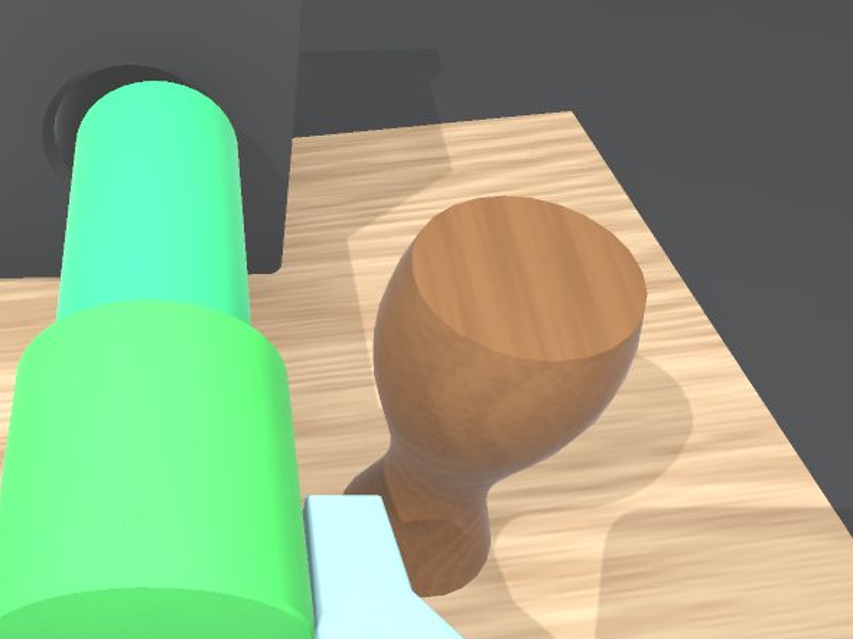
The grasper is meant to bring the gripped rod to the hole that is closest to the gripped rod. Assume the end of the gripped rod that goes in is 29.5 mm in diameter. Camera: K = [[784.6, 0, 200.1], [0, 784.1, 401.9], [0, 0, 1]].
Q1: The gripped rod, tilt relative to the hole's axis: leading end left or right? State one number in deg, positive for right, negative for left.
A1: -1
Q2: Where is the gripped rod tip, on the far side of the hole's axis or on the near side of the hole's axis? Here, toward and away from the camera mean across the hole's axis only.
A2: near side
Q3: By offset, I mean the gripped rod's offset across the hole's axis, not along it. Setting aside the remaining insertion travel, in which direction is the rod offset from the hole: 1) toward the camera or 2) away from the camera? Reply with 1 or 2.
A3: 1
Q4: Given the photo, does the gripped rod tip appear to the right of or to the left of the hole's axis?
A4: right
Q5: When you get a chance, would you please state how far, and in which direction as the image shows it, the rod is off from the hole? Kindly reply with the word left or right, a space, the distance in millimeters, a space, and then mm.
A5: right 4.1 mm
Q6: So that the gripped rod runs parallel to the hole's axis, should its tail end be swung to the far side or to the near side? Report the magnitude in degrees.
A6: 0 deg
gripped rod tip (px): (157, 154)
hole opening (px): (135, 146)
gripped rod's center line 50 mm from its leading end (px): (153, 371)
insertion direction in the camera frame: [0.00, -0.82, 0.57]
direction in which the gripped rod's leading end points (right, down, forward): [-0.02, -0.82, 0.58]
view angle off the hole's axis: 37 deg
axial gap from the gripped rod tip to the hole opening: 6.6 mm
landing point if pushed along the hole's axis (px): (158, 131)
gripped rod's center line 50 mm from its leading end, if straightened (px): (146, 372)
